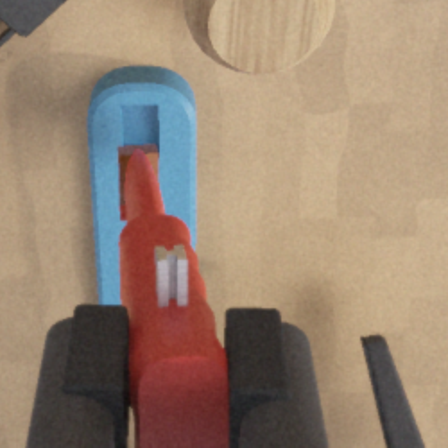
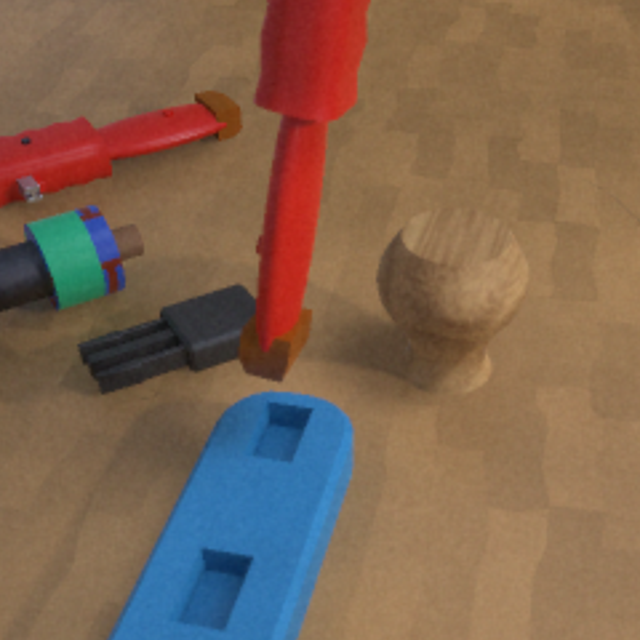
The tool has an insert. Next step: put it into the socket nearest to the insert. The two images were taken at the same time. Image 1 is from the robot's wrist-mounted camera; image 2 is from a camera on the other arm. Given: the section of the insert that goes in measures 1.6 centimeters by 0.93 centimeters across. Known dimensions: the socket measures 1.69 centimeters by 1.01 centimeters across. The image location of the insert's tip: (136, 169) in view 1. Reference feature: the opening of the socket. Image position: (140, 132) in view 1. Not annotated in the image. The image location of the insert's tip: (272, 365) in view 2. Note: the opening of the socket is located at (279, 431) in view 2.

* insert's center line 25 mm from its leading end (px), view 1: (145, 217)
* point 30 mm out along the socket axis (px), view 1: (134, 206)
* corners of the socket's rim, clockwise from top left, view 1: (119, 104), (158, 104), (159, 158), (122, 158)
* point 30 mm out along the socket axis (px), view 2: (268, 306)
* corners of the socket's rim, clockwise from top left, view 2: (267, 401), (313, 408), (291, 462), (243, 454)
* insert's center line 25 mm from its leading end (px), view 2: (289, 237)
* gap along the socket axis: 16.5 mm
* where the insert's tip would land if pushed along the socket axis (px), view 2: (278, 430)
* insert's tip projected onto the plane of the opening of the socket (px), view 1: (139, 131)
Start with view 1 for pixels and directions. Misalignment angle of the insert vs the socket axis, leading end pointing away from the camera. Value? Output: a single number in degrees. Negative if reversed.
14
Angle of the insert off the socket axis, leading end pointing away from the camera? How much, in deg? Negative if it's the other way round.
14
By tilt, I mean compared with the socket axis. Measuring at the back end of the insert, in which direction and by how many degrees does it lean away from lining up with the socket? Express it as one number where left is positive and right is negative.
-6°
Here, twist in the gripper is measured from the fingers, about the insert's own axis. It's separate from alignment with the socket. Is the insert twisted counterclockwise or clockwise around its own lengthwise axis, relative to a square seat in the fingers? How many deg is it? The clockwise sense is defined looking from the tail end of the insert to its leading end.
1 degree counterclockwise
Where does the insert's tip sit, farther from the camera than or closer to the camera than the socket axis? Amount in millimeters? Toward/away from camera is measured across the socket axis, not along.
0.2 mm closer
